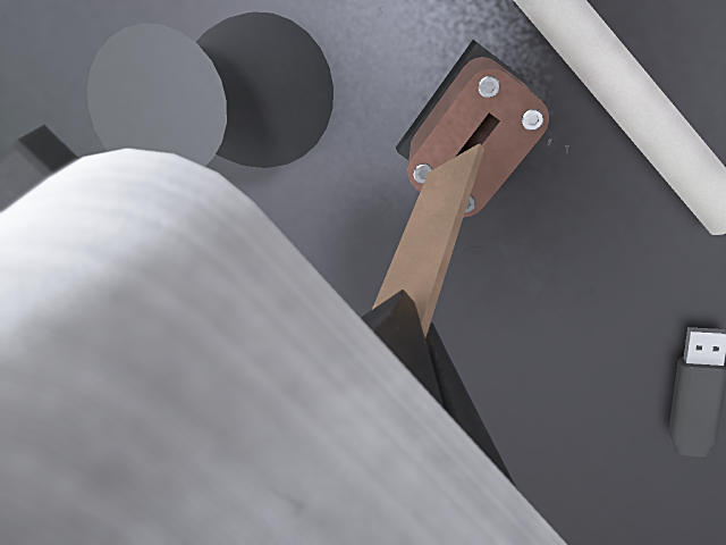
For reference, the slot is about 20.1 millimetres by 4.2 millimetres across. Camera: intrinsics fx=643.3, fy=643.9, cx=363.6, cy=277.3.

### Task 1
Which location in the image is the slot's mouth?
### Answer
(473, 144)
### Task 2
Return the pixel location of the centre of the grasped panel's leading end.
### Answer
(455, 160)
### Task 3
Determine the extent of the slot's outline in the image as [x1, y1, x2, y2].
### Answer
[446, 112, 500, 175]
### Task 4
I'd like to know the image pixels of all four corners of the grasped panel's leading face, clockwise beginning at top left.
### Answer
(428, 171), (479, 142), (484, 148), (433, 177)
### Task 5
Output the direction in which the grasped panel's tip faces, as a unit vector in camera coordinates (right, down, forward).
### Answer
[0.29, -0.65, 0.71]
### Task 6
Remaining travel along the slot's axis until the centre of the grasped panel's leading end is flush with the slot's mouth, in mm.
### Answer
Can't tell exactly from nearly end-on: roughly 0 to 16 mm. A look from the side would help.
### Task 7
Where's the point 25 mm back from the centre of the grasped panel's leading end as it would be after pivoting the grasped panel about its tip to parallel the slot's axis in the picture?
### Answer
(460, 185)
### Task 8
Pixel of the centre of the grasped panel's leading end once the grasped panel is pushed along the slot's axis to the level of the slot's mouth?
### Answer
(454, 151)
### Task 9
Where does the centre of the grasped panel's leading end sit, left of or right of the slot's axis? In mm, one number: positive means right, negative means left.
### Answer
-5.4
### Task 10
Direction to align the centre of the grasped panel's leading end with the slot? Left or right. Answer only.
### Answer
right
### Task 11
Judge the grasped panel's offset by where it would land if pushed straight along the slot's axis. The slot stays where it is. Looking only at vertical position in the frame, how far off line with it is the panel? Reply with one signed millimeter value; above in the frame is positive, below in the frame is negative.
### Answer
-2.2 mm
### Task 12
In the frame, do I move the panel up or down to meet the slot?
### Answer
up
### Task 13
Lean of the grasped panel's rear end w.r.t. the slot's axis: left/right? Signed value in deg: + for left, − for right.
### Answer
12
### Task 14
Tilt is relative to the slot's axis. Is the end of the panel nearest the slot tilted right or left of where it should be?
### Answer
right
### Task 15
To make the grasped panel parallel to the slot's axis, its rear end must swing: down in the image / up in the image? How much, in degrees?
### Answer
17° up
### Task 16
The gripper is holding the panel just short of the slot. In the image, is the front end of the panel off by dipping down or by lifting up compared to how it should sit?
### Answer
up
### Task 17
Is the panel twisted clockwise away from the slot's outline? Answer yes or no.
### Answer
Yes
